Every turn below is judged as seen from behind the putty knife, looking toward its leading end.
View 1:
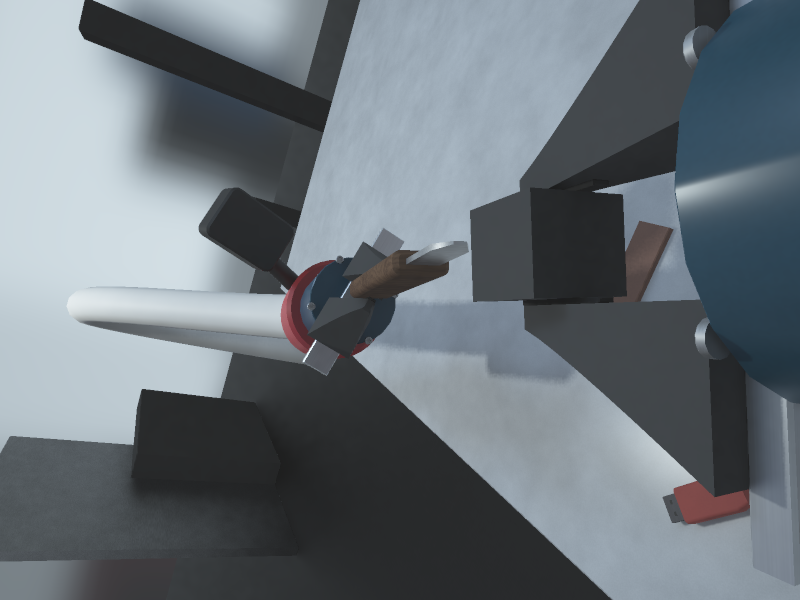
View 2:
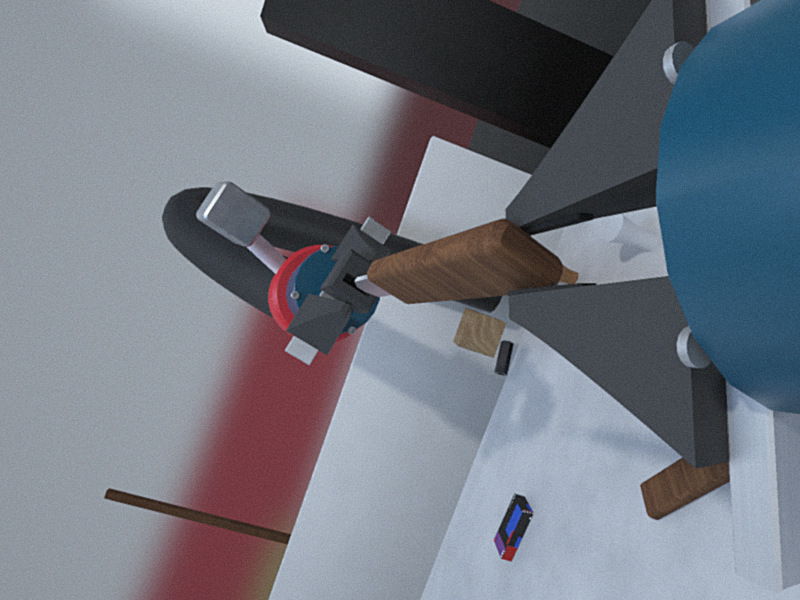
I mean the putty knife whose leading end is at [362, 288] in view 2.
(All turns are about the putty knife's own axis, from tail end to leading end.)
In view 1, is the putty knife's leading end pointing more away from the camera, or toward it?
toward

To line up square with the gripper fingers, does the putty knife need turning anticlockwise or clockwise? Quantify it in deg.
30.9° anticlockwise
